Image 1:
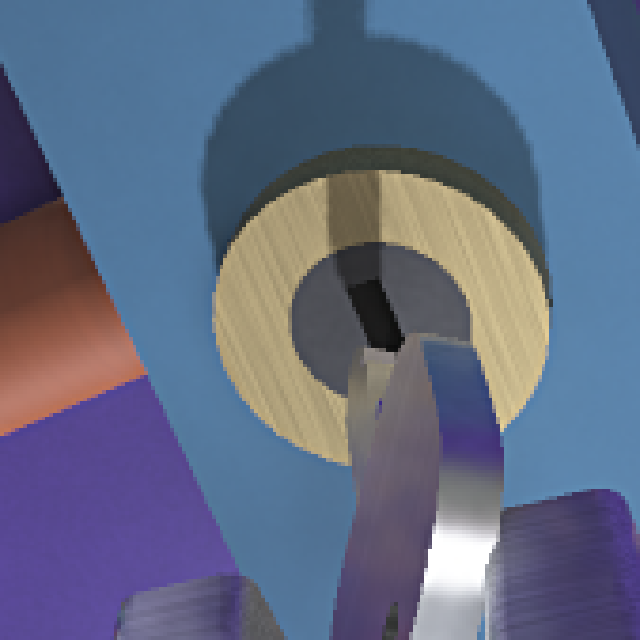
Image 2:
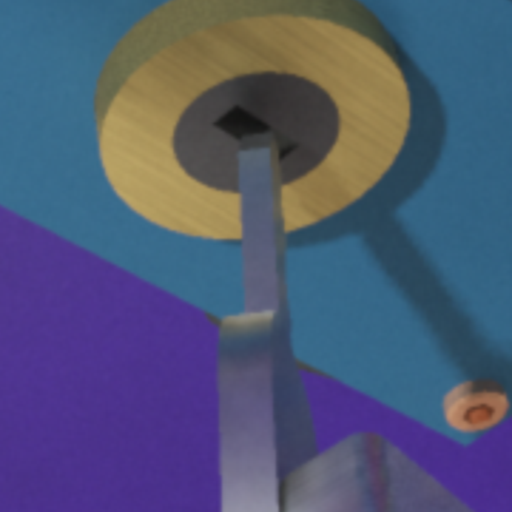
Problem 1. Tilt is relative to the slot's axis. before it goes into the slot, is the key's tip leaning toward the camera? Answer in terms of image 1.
no
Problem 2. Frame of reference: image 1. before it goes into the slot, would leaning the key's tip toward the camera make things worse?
no
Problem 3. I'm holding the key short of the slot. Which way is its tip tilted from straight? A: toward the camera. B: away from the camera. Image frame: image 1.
B
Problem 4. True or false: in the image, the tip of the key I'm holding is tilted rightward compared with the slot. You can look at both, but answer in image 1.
False
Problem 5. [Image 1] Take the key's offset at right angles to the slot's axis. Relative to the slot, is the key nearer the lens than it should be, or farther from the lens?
Farther
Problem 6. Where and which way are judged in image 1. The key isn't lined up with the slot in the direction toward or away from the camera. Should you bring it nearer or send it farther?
Nearer
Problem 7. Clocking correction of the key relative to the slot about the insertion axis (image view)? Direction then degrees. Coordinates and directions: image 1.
CCW 34 deg
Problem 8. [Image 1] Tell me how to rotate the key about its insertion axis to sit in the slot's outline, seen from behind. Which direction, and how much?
Counterclockwise, 34 degrees
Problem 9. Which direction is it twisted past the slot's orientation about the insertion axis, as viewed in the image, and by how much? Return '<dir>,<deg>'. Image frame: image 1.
clockwise,34
